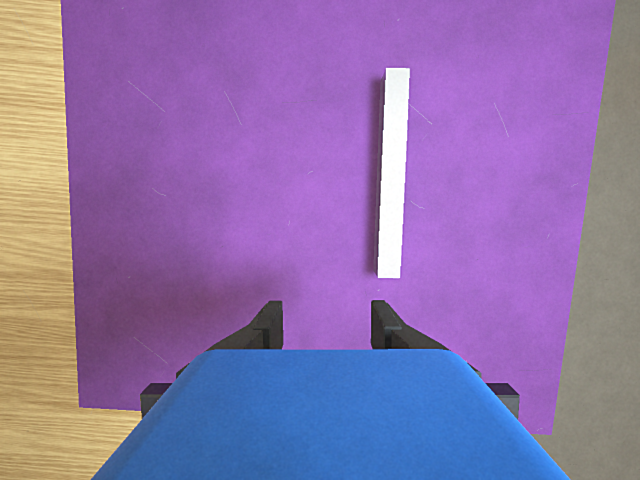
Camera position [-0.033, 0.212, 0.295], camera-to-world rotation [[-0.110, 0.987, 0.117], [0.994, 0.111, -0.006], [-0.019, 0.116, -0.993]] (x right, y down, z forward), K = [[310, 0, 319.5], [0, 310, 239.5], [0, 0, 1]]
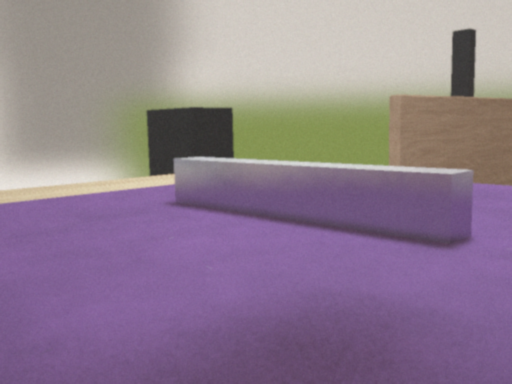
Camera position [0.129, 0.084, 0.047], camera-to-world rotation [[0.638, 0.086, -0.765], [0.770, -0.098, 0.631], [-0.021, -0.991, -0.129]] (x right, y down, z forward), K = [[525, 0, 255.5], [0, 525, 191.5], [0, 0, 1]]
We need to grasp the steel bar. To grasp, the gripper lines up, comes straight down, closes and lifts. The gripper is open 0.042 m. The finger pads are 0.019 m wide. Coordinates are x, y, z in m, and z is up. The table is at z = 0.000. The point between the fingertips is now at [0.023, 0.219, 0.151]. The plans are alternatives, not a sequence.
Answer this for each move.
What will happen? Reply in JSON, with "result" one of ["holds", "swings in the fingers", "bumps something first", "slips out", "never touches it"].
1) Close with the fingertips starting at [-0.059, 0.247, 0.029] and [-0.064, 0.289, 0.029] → {"result": "never touches it"}
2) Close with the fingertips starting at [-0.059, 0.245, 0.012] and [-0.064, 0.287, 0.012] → {"result": "holds"}
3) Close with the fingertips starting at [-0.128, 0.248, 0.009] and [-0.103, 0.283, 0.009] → {"result": "bumps something first"}
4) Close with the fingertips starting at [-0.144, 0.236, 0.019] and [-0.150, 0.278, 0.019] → {"result": "swings in the fingers"}
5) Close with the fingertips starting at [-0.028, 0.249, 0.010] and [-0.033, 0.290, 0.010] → {"result": "holds"}
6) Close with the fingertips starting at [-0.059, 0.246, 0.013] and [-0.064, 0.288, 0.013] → {"result": "holds"}
